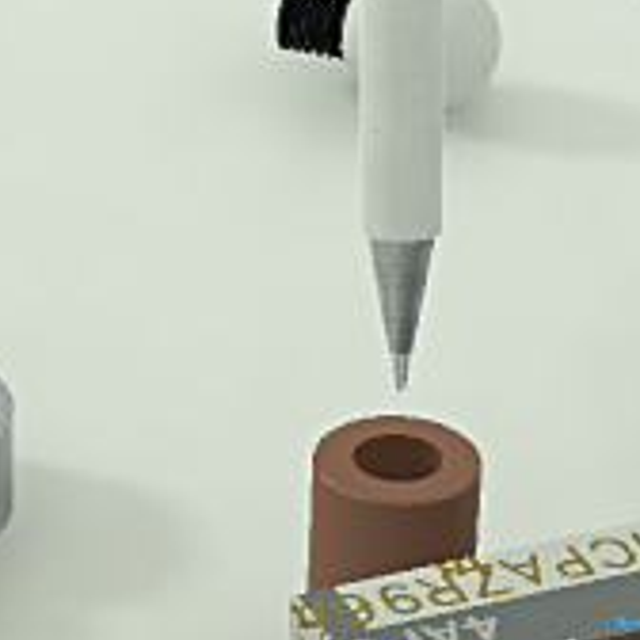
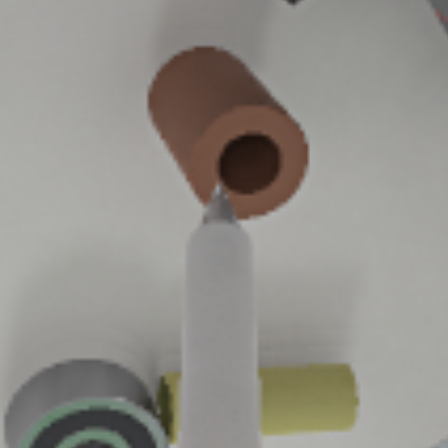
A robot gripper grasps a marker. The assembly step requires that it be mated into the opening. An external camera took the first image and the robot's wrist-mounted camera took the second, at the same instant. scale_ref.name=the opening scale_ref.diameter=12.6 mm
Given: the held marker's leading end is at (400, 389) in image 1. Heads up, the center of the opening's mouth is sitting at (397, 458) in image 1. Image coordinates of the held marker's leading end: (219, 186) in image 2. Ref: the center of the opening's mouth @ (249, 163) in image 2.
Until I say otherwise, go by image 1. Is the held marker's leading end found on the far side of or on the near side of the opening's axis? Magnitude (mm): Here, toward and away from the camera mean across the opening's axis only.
far side, 7.6 mm

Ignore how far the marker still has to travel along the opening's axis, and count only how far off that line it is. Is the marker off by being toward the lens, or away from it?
Away from the lens, 7.6 mm.

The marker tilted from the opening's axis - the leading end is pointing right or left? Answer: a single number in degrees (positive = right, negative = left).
3

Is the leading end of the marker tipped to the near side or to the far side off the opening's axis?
near side
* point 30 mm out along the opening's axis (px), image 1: (408, 268)
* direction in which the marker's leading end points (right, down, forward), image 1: [0.00, 0.94, 0.33]
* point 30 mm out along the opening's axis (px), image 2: (299, 231)
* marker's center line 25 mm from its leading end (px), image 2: (219, 258)
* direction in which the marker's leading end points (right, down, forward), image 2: [0.00, -0.67, 0.75]
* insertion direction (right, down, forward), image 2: [-0.25, -0.59, 0.77]
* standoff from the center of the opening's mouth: 6.5 mm
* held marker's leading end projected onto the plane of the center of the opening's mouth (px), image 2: (210, 172)
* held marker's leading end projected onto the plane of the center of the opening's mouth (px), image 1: (398, 429)

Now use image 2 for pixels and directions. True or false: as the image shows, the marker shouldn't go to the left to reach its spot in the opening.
True
